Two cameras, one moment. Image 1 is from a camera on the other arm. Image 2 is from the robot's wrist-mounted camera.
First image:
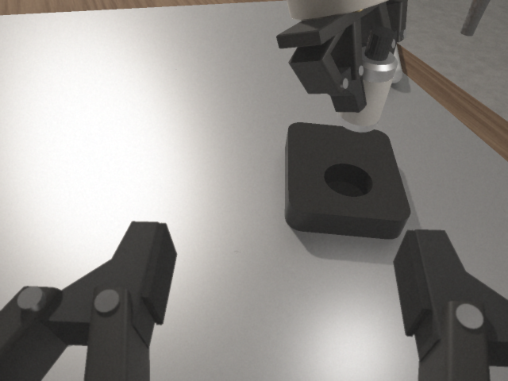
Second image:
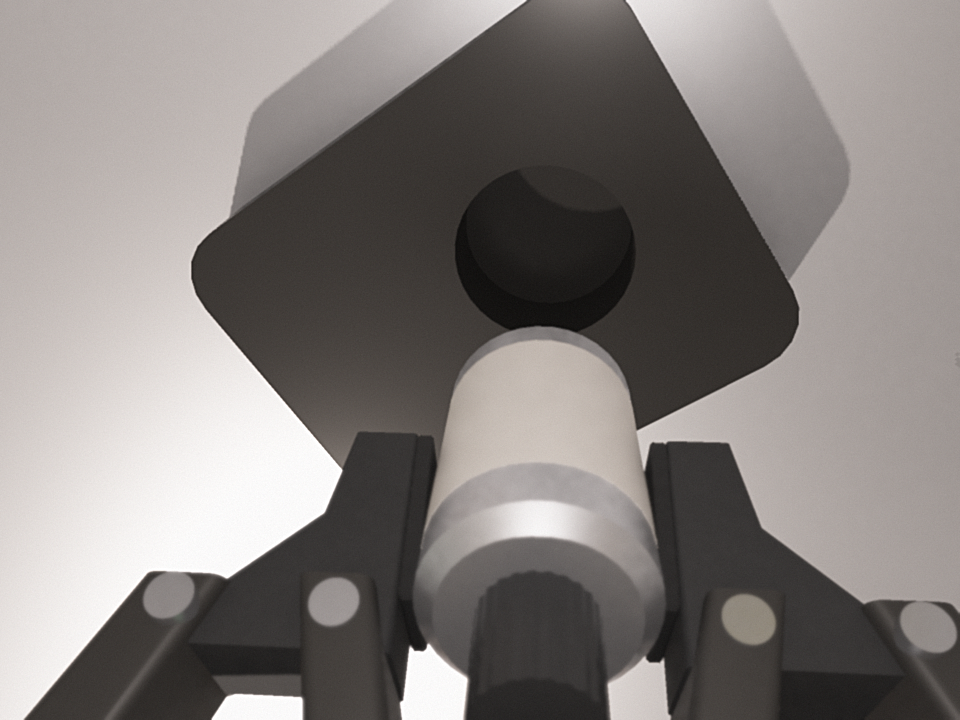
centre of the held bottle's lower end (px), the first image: (356, 122)
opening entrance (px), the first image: (348, 179)
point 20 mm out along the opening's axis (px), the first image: (356, 154)
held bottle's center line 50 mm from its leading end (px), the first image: (381, 37)
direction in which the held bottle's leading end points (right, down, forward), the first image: [-0.06, 0.69, 0.72]
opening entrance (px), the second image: (544, 255)
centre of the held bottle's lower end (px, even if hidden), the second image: (540, 400)
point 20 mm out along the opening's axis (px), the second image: (538, 300)
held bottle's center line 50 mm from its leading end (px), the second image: (536, 703)
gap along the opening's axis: 41.6 mm
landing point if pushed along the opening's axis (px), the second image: (552, 282)
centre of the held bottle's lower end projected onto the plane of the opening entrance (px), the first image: (340, 177)
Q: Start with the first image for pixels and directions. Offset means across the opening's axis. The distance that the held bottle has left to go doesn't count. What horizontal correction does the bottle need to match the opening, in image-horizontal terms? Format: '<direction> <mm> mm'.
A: right 5.2 mm
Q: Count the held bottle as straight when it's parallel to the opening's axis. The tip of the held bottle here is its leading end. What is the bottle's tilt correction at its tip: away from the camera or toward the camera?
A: The tip needs 3° toward the camera.
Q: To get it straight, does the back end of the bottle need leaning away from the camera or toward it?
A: Away from the camera
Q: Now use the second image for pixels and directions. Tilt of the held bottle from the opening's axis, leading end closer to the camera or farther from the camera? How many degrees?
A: farther, 1°
